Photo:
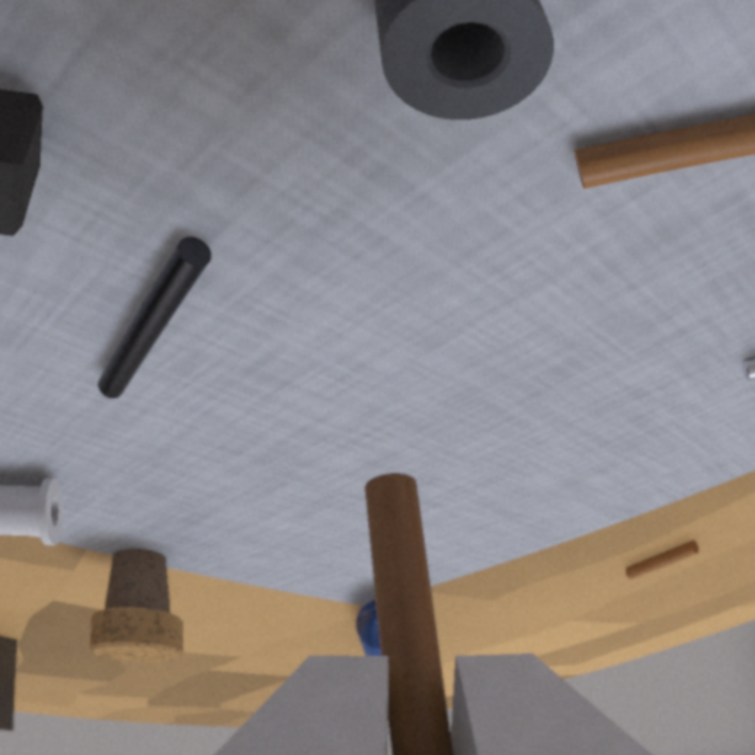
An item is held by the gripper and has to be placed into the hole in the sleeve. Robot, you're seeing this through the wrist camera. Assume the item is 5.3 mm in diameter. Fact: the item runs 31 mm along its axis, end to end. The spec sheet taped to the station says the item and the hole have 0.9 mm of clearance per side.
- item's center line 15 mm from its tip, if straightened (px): (402, 633)
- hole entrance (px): (468, 55)
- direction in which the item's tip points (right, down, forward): [-0.10, -0.81, 0.58]
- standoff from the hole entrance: 31 mm

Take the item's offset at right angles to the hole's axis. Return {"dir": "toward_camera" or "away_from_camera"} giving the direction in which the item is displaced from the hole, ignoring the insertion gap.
{"dir": "away_from_camera"}
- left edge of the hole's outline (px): (431, 59)
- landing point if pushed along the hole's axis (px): (371, 245)
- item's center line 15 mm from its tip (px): (407, 628)
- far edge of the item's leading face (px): (394, 497)
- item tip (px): (390, 486)

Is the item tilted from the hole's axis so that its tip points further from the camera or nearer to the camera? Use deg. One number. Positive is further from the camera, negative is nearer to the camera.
6

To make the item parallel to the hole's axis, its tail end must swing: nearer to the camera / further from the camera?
further

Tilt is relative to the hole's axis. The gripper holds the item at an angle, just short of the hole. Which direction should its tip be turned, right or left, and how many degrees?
Right, 2 degrees

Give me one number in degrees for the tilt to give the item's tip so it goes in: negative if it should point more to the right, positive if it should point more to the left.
-2°
